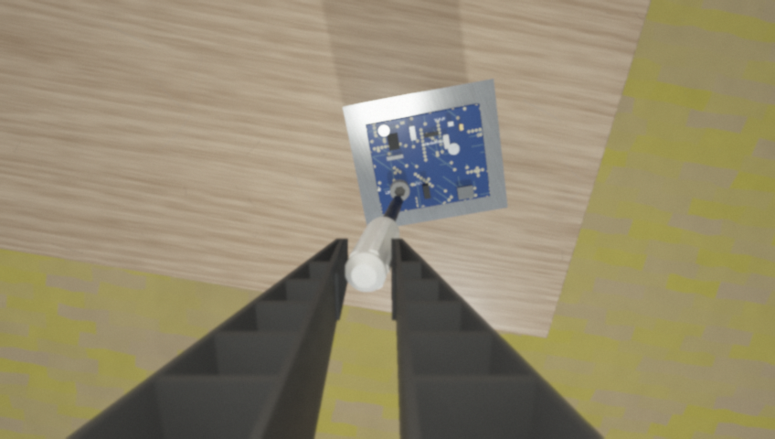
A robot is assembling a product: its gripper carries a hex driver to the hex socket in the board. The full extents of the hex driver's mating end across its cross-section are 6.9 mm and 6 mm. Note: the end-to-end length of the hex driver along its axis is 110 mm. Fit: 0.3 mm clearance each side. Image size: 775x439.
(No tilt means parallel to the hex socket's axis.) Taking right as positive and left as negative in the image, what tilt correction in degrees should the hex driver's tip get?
-7°

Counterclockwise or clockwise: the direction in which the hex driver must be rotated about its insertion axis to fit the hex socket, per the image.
counterclockwise

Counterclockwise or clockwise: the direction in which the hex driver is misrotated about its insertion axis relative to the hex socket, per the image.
clockwise

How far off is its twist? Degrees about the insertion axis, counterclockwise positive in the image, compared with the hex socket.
-10

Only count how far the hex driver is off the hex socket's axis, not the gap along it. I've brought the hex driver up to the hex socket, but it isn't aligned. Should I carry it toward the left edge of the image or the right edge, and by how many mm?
The right edge, 1.8 mm

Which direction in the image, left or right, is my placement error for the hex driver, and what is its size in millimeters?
Left, 1.8 mm
